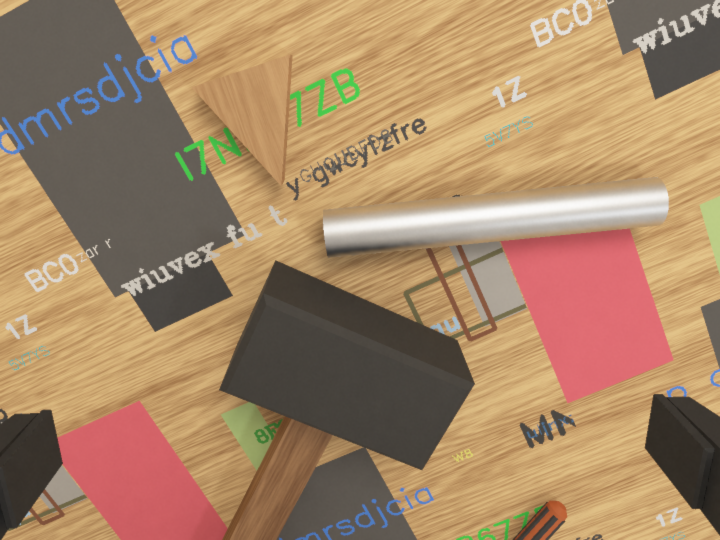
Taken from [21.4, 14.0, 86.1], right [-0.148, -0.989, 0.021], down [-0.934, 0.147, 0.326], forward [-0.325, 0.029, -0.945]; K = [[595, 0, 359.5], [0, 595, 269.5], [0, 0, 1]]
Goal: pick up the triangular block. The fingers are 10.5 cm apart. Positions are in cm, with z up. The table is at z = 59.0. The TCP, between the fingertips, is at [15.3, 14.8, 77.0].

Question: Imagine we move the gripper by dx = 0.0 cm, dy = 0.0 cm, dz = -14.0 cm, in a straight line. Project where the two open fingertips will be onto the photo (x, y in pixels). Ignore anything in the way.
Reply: [219, 229] and [481, 223]

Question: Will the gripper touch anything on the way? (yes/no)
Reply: no

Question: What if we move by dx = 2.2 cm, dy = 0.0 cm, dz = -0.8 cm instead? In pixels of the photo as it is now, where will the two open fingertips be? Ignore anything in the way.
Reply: [38, 305] and [626, 292]

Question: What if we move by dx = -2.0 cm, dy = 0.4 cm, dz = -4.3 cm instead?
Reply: [145, 404] and [553, 393]

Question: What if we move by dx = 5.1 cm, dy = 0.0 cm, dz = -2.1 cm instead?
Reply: [25, 133] and [595, 122]
